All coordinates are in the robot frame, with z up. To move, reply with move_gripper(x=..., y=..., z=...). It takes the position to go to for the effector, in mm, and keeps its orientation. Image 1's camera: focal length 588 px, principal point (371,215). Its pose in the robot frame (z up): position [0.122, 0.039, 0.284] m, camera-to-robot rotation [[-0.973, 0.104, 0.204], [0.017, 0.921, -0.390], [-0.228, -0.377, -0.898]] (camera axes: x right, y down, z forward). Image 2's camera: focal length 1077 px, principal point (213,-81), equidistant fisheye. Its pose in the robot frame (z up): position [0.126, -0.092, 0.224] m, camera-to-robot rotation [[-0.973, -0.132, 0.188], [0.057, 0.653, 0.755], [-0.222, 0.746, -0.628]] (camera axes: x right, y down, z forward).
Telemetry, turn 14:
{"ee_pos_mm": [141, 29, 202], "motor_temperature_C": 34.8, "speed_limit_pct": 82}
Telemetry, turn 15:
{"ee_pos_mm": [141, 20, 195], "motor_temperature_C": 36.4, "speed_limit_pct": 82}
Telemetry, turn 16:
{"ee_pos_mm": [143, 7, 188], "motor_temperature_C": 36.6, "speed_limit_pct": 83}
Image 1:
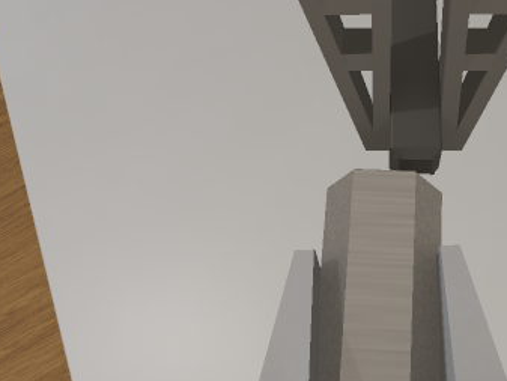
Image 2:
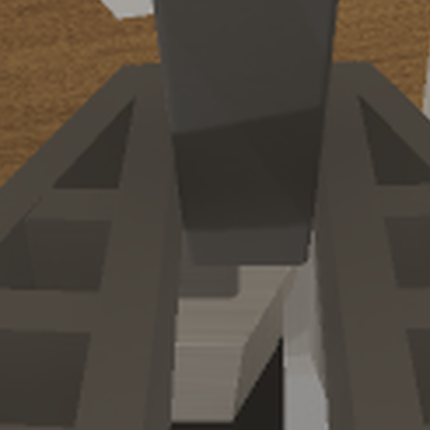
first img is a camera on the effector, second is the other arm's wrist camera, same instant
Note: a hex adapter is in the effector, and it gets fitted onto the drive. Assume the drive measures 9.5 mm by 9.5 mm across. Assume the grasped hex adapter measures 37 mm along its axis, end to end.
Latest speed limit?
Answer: 83%

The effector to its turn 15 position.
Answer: move_gripper(x=141, y=20, z=195)

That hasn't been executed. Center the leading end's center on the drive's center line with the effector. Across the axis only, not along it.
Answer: move_gripper(x=137, y=7, z=187)
